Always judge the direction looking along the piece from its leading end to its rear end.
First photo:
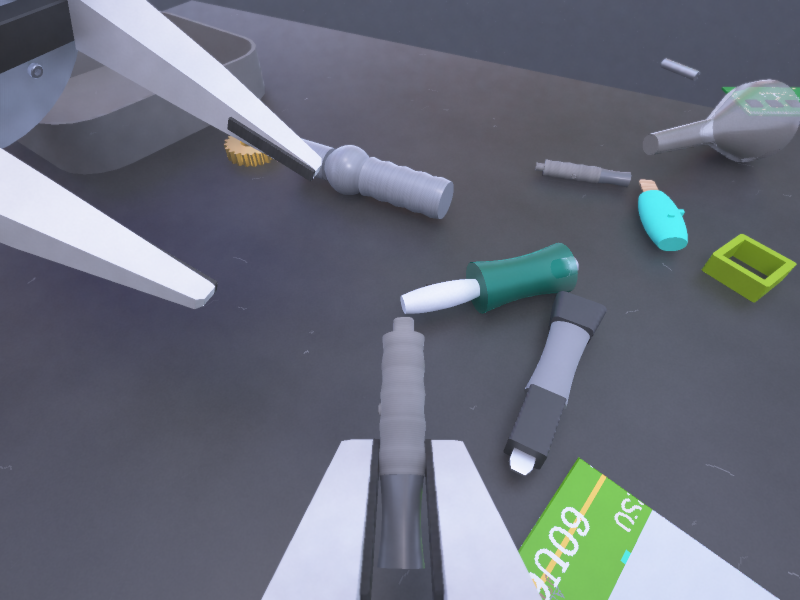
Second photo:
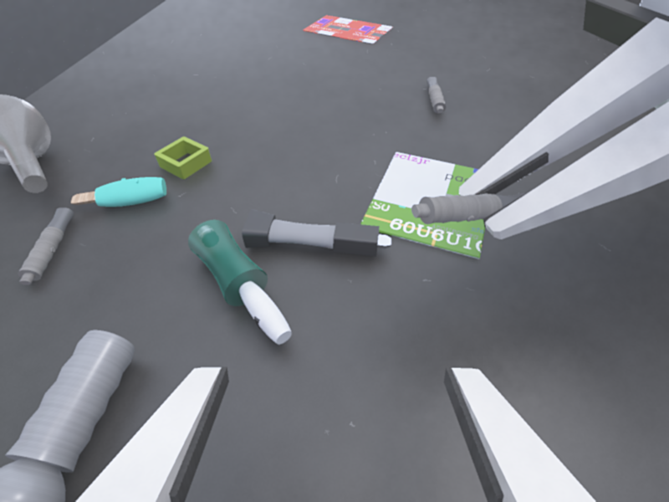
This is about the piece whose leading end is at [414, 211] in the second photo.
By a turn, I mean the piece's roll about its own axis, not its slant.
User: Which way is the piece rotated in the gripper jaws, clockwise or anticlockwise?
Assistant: clockwise

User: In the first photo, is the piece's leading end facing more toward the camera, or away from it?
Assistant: away
